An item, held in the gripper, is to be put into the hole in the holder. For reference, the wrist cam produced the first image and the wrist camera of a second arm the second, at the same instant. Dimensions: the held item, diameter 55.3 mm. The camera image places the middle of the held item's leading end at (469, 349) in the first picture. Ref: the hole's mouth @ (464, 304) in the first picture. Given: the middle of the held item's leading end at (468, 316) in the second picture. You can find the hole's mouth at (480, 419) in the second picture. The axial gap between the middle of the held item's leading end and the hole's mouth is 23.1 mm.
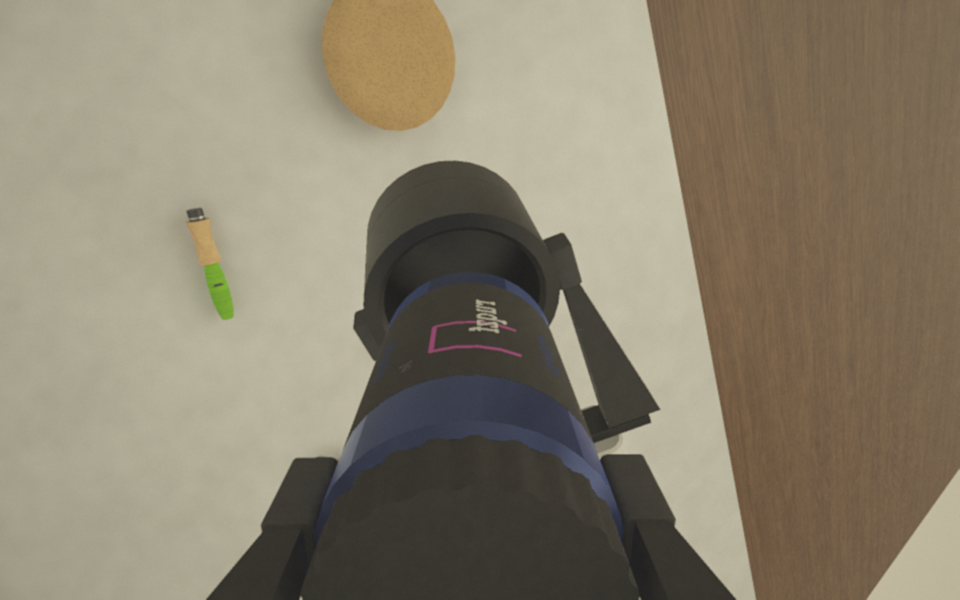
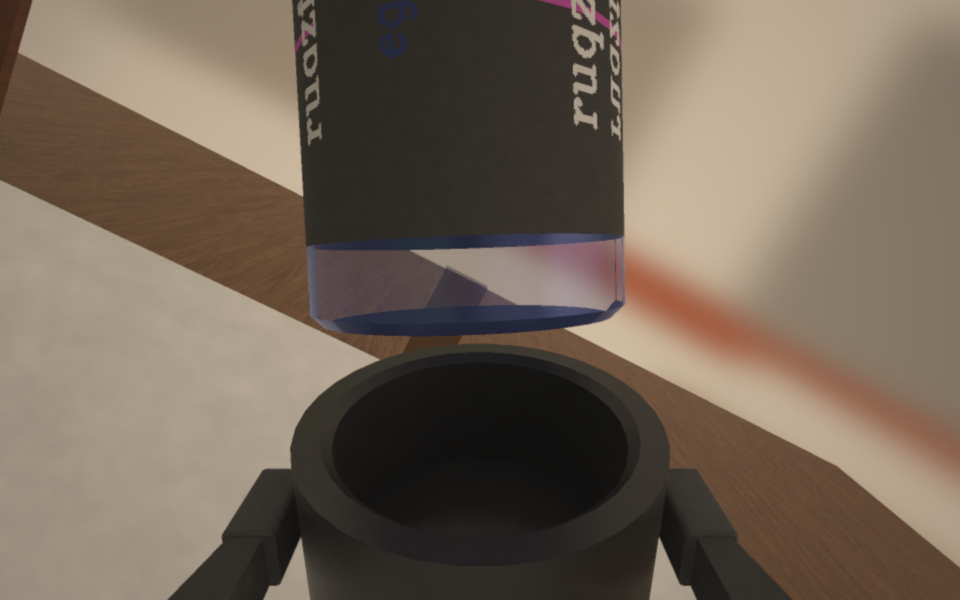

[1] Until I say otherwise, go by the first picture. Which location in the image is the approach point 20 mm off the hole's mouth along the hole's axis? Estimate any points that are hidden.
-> (471, 337)

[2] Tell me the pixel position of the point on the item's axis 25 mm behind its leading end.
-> (469, 385)

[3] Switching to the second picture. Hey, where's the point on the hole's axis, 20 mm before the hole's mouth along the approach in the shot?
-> (480, 327)

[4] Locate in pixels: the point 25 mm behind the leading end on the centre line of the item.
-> (463, 178)

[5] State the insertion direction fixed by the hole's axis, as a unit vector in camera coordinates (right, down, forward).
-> [0.00, 0.94, 0.34]

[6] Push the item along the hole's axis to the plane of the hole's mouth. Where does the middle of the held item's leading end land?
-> (469, 424)

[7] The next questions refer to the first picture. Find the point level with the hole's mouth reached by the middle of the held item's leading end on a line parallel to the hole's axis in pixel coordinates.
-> (460, 310)

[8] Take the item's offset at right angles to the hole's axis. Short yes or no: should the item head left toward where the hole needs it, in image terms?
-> No

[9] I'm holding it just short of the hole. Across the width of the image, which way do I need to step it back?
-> To the right.

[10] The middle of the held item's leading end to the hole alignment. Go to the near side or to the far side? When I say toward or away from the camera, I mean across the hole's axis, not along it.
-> Near side

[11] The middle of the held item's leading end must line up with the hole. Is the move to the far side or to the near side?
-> Near side

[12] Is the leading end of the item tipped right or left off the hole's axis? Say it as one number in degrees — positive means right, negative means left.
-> +5

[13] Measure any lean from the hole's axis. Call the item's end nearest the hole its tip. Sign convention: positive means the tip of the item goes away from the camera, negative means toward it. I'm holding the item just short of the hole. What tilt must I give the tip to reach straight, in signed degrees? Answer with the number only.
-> -16

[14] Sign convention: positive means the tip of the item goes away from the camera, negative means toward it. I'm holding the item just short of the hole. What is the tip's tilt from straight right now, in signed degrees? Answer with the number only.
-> 16

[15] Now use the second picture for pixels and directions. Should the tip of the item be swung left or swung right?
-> It should be swung left.

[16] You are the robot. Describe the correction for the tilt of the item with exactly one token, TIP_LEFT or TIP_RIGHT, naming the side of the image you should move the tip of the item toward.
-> TIP_LEFT
